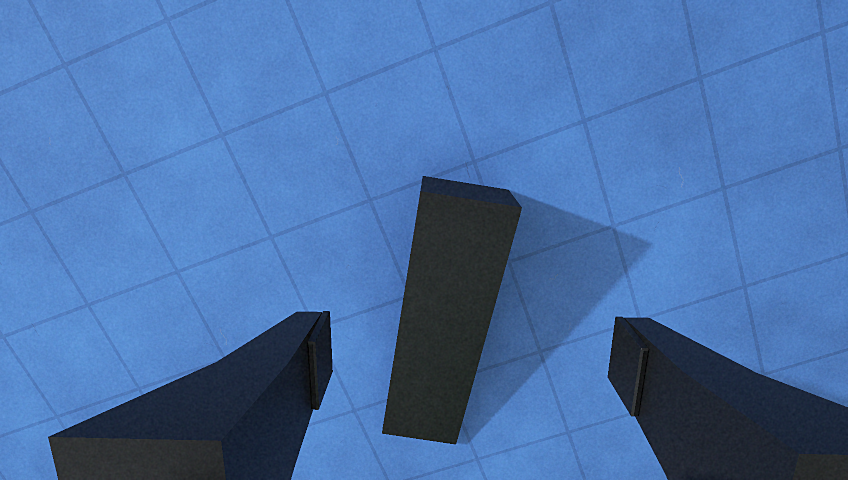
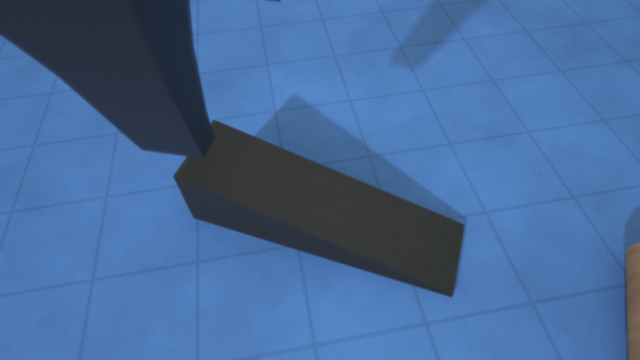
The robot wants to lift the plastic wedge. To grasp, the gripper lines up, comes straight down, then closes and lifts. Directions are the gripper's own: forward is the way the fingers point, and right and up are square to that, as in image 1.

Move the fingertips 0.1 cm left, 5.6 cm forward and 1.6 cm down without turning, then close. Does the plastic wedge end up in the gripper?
No
